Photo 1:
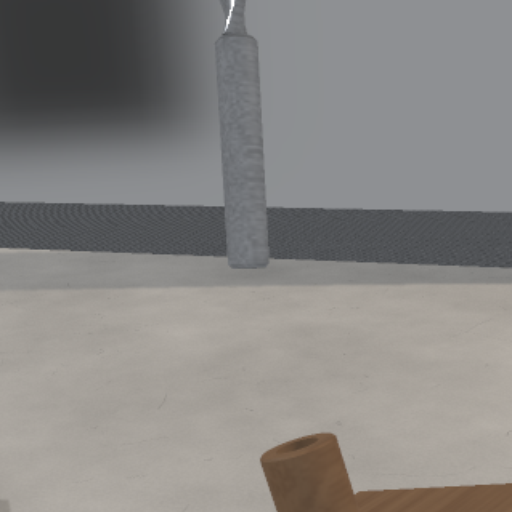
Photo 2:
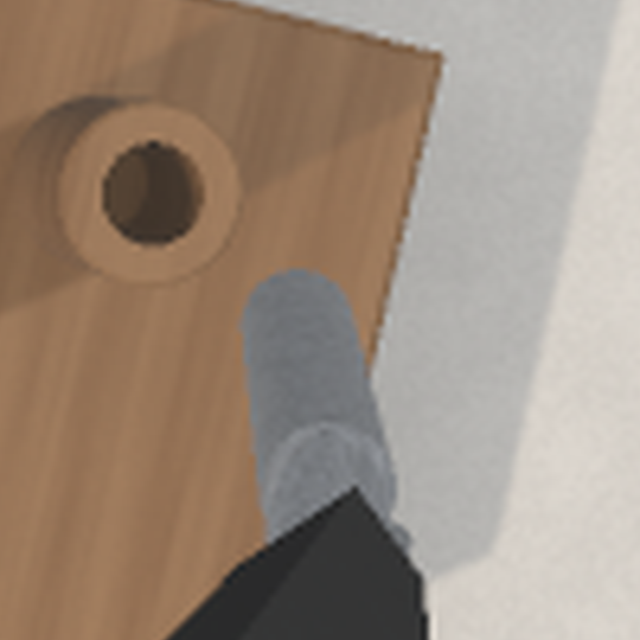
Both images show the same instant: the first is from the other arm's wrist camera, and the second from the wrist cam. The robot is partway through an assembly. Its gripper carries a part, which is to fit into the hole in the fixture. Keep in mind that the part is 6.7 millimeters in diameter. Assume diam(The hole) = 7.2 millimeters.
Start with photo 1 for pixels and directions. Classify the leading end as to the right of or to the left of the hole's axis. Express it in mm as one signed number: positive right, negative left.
1
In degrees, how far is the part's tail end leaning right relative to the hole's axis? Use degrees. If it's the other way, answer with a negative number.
15
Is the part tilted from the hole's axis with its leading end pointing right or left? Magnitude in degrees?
left, 15 degrees
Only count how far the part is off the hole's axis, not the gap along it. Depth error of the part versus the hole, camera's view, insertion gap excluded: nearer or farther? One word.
farther
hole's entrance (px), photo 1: (297, 445)
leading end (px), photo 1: (248, 268)
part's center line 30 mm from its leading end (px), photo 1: (237, 71)
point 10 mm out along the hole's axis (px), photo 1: (278, 386)
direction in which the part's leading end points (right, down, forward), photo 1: [0.05, 0.98, 0.18]
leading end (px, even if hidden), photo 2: (296, 321)
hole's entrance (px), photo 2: (153, 194)
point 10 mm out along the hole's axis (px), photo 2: (185, 201)
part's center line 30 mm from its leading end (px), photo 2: (323, 465)
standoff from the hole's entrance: 29 mm
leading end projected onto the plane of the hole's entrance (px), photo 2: (190, 285)
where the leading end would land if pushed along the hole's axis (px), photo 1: (302, 436)
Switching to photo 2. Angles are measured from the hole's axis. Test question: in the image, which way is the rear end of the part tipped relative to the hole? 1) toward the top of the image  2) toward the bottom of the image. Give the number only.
2
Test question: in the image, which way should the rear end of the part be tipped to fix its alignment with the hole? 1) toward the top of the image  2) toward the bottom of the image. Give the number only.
1
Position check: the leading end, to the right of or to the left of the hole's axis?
right
